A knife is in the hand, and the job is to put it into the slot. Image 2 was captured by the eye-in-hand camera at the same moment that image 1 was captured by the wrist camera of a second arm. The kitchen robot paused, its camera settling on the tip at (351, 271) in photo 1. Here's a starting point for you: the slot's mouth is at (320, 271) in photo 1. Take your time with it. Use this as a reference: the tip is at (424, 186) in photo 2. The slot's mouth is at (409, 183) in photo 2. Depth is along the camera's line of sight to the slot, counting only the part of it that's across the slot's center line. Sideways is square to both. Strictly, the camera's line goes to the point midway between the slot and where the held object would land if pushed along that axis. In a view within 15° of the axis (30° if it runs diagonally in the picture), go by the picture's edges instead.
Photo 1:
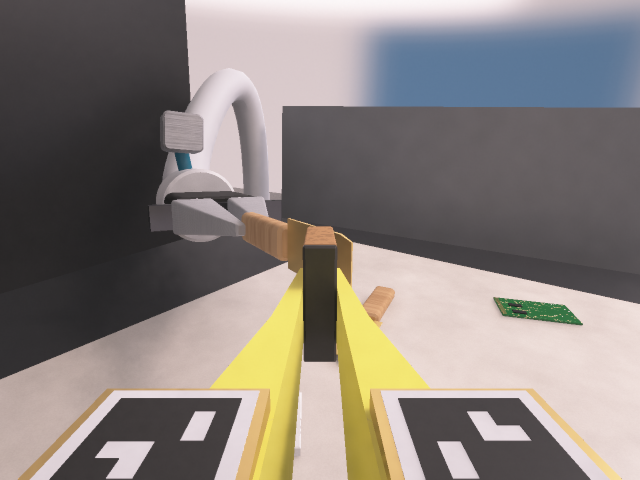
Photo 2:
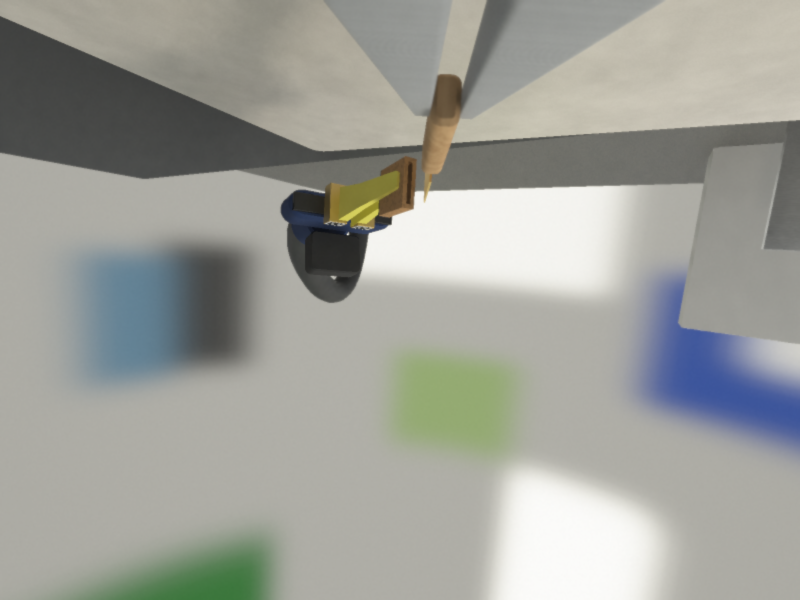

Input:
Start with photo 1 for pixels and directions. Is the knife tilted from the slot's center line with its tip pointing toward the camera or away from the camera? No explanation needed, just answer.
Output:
Away
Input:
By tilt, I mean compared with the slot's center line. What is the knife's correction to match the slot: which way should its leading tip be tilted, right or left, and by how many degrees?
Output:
Left, 29 degrees
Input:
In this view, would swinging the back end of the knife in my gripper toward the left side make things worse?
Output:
Yes
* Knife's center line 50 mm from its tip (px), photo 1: (294, 246)
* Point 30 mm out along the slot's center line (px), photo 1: (320, 254)
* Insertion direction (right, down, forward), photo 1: [0.00, 0.18, -0.98]
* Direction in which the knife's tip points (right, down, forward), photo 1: [0.49, 0.17, -0.86]
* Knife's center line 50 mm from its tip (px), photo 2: (430, 161)
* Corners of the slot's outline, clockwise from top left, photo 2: (408, 161), (412, 162), (410, 204), (406, 203)
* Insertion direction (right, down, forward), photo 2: [-0.49, -0.05, 0.87]
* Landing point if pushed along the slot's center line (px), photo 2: (424, 186)
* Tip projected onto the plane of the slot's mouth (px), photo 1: (351, 271)
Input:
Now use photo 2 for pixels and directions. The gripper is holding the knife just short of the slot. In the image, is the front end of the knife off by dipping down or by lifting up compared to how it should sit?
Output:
down
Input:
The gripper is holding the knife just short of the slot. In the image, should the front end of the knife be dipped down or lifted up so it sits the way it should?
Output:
up
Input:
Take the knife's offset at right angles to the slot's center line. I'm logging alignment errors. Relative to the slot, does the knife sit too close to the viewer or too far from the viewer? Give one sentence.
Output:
It sits too far from the viewer.
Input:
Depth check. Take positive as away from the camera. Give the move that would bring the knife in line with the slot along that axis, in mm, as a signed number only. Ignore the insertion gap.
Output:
-10.3
